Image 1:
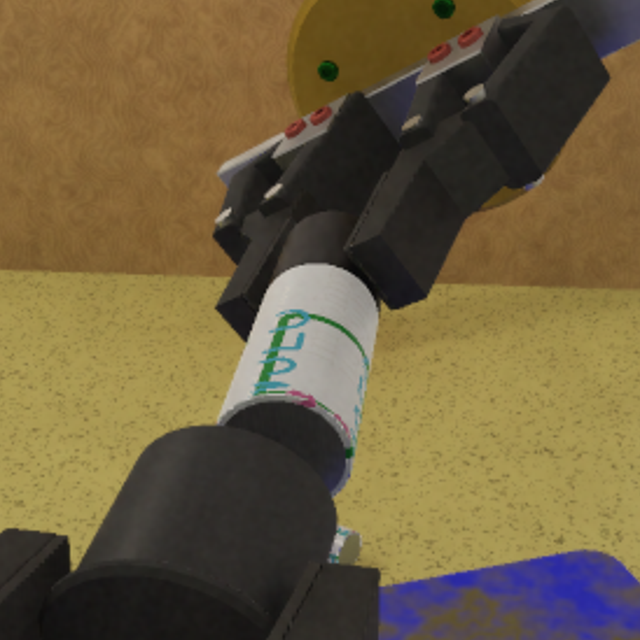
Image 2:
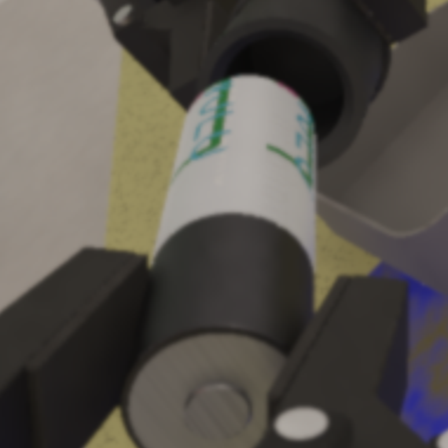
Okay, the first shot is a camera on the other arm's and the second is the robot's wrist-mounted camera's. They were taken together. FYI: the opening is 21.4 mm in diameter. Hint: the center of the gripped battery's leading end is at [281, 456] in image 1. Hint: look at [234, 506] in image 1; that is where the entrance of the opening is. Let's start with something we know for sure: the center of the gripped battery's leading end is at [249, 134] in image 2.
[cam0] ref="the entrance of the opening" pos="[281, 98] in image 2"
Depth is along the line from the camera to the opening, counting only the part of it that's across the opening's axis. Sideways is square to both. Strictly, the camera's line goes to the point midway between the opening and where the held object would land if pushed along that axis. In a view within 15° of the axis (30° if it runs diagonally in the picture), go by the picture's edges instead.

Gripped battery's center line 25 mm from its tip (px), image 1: [304, 371]
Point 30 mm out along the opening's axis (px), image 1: [290, 376]
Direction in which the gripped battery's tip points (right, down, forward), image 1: [-0.03, 0.49, -0.87]
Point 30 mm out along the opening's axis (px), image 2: [240, 170]
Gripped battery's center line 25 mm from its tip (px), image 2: [241, 208]
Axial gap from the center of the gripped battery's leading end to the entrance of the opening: 11.4 mm
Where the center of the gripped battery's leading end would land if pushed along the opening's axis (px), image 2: [264, 108]
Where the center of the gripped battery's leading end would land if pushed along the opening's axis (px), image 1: [259, 509]

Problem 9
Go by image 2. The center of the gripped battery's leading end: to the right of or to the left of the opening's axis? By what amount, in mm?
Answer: 1.6 mm left

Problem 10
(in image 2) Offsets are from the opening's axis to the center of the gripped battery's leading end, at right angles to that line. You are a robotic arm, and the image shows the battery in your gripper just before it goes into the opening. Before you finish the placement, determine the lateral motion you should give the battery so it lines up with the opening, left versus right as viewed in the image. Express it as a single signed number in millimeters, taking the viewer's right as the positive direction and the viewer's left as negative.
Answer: +1.6 mm

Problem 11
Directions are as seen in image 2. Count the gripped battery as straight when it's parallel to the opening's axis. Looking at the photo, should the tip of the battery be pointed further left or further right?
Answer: It should be pointed further right.

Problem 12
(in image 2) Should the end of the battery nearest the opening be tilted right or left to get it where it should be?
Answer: right

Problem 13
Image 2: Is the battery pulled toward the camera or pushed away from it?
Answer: pushed

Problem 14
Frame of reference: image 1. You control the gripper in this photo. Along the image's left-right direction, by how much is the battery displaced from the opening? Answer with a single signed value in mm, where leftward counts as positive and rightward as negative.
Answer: -3.4 mm

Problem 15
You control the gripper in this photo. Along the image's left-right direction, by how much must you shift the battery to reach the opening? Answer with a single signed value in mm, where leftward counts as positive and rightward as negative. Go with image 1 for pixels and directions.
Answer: +3.4 mm
